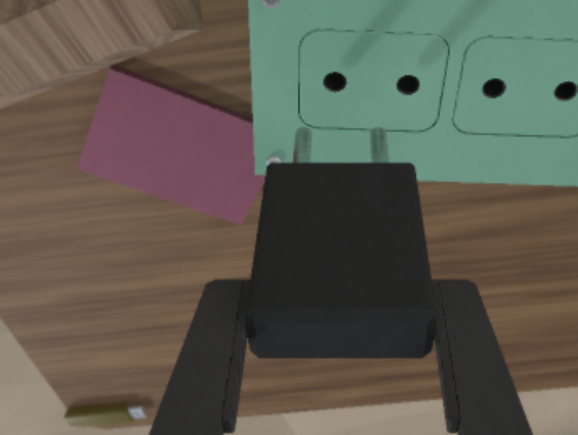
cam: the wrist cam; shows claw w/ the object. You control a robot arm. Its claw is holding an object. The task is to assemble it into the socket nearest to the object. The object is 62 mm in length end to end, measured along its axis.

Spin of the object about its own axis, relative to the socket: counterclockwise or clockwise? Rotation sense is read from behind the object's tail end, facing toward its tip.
Counterclockwise
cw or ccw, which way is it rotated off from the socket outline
ccw
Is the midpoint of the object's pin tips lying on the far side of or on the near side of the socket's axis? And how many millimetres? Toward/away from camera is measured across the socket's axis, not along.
9 mm to the far side
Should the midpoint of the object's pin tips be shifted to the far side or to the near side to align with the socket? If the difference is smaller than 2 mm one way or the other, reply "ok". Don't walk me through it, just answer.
Near side
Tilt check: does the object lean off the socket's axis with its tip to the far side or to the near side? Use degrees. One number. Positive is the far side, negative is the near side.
0
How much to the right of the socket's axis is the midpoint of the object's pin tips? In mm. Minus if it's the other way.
-8
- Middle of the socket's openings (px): (371, 83)
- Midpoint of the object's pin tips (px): (340, 132)
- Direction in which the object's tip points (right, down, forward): [0.00, -0.58, 0.82]
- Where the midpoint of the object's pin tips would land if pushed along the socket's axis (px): (340, 112)
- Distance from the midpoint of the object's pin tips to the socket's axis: 12 mm
